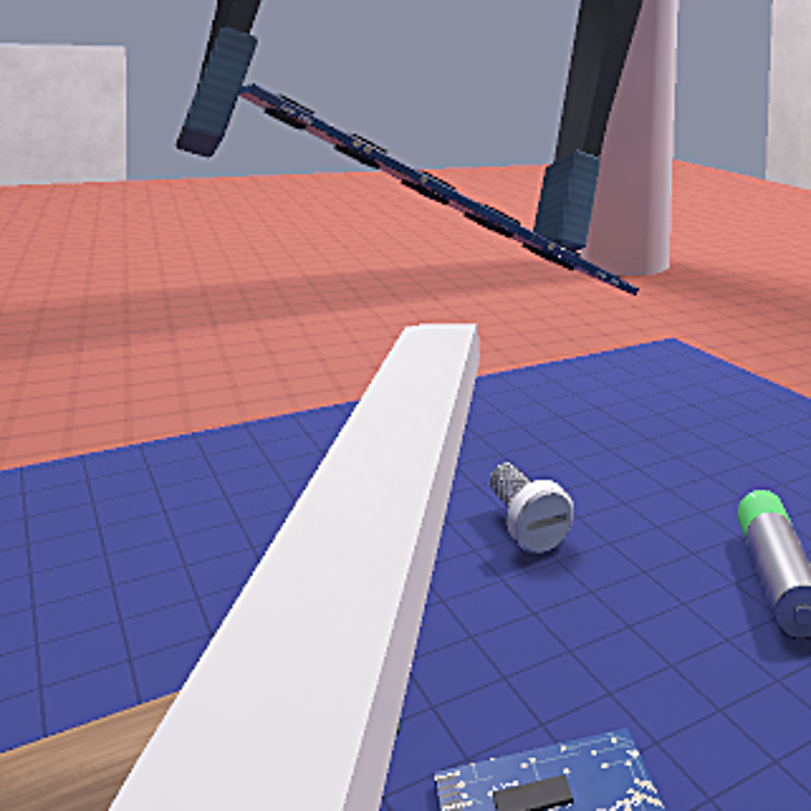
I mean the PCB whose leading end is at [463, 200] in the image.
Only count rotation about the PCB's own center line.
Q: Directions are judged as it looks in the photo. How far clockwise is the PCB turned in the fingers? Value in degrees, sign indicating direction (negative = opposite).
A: +10
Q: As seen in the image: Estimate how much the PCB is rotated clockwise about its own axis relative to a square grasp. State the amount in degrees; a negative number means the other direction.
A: +10
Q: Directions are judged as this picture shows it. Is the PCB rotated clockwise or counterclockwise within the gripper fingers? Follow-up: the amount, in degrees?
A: 10° clockwise
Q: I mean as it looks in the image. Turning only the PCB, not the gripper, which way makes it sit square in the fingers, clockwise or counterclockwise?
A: Counterclockwise
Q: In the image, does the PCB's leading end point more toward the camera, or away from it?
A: Toward
